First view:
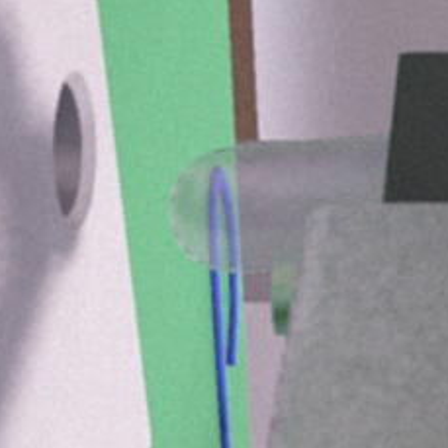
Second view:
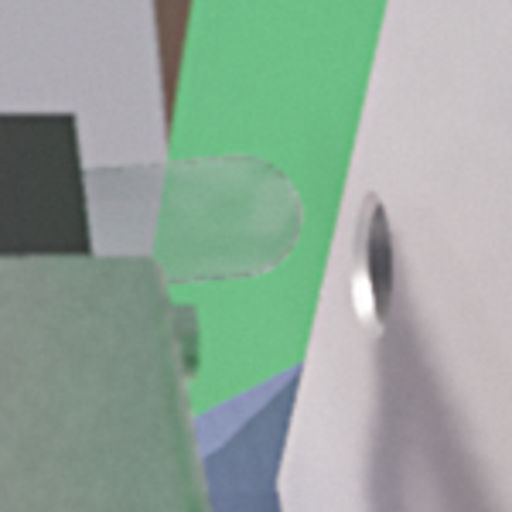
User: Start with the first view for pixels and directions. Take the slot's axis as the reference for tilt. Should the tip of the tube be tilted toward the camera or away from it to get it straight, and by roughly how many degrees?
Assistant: Toward the camera, 3°
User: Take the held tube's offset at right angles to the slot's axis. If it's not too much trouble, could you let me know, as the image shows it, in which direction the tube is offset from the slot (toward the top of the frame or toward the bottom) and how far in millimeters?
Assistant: Toward the bottom of the frame, 5.9 mm
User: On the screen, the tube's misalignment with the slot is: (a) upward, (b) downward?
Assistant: (b) downward
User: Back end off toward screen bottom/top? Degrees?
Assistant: Toward screen top, 5°
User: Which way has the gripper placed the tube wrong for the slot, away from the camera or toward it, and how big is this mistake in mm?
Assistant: Away from the camera, 3.5 mm.
